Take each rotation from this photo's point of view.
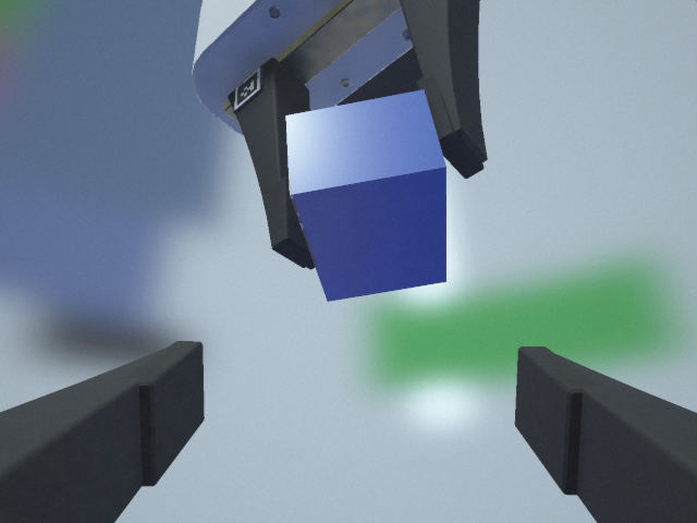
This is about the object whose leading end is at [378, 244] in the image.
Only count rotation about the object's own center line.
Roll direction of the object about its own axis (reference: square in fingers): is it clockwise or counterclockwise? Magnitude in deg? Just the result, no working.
Clockwise, 31 deg
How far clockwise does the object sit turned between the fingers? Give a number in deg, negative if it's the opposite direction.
31
